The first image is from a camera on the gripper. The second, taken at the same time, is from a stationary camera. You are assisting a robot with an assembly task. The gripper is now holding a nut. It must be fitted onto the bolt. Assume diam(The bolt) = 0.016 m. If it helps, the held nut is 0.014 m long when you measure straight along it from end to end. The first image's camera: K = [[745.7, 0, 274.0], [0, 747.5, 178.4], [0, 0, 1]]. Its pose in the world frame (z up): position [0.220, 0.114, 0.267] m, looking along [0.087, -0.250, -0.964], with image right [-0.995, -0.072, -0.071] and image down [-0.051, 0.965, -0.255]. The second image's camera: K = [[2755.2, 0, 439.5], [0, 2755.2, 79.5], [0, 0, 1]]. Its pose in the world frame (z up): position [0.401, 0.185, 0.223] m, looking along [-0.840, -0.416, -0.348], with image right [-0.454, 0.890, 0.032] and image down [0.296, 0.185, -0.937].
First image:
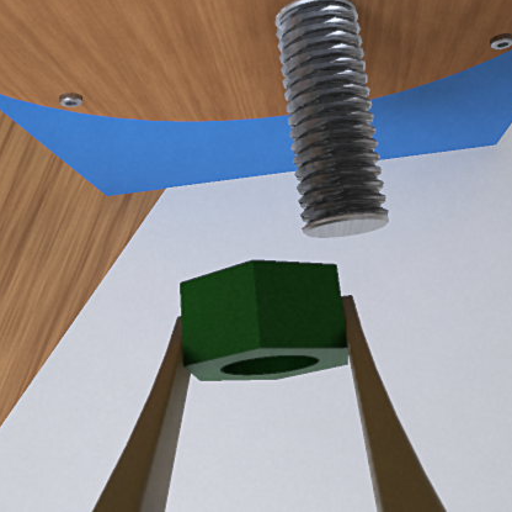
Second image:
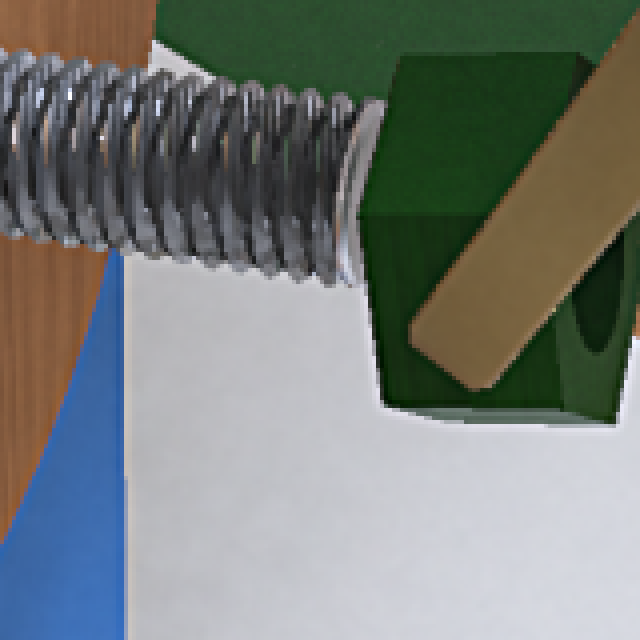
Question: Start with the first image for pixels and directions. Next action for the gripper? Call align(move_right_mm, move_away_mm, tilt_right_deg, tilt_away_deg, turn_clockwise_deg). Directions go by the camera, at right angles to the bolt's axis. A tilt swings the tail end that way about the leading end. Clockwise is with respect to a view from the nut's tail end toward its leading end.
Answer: align(15.7, 3.4, 1, 9, 0)
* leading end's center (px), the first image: (262, 284)
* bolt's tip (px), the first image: (346, 228)
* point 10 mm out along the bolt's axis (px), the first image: (354, 285)
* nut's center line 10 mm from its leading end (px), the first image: (267, 343)
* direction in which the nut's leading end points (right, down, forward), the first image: [-0.09, -0.91, 0.41]
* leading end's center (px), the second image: (421, 242)
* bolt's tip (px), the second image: (375, 195)
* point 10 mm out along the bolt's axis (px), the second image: (494, 212)
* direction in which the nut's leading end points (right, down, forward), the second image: [-0.95, 0.01, 0.31]
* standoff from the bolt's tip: 8.4 mm
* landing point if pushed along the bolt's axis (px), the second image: (314, 226)
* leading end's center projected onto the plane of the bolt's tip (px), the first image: (257, 236)

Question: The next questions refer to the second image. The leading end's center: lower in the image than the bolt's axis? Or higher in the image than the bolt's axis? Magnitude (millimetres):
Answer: 3.1 mm lower

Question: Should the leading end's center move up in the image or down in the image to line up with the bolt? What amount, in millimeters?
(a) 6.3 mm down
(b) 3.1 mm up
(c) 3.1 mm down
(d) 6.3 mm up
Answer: b
